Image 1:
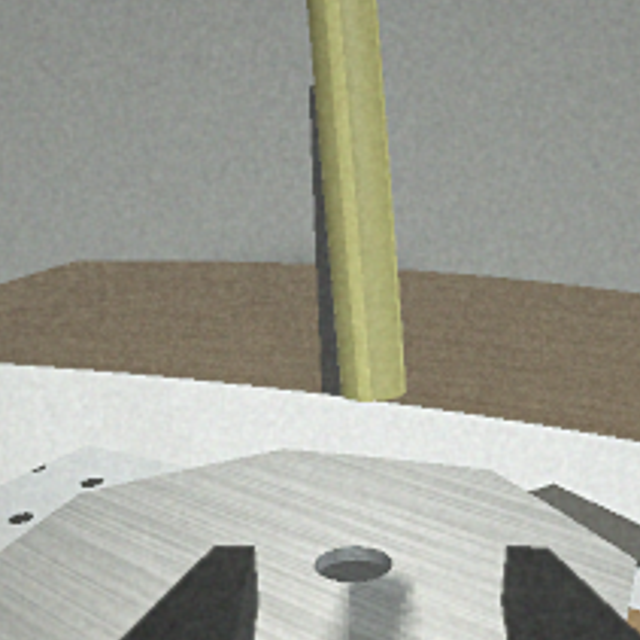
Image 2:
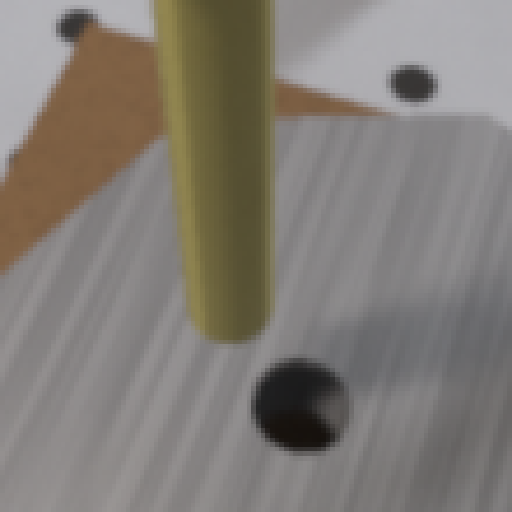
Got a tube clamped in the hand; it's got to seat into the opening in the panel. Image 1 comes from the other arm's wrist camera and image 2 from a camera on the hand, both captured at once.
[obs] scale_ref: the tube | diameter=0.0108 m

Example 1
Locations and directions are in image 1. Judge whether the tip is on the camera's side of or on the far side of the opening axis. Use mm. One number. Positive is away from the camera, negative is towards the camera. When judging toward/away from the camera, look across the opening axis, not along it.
8.5

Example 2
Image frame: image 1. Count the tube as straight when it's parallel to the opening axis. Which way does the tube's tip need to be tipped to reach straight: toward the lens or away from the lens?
Away from the lens, by 2.3°.

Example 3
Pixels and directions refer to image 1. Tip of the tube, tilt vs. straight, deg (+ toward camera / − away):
2.3°

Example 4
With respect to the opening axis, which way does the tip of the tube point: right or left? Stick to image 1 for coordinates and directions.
Right
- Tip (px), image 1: (373, 393)
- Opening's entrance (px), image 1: (353, 563)
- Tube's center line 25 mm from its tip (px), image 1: (362, 245)
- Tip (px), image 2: (229, 303)
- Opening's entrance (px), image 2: (301, 405)
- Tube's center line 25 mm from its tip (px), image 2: (224, 209)
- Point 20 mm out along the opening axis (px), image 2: (306, 339)
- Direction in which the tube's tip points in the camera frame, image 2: [0.12, 0.60, 0.79]
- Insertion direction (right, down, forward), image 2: [0.10, 0.65, 0.75]
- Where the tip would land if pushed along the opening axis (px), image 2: (230, 397)
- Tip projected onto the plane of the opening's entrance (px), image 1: (377, 541)
